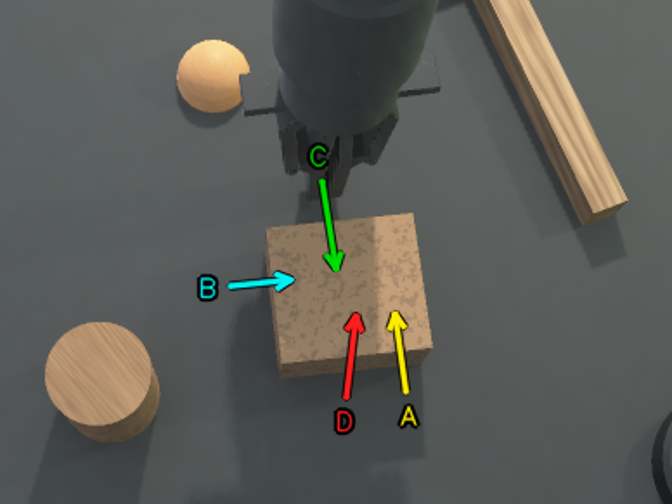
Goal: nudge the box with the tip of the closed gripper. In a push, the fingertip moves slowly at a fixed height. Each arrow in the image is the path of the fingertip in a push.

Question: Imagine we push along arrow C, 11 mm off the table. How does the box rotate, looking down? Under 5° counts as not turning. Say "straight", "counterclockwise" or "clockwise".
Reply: straight
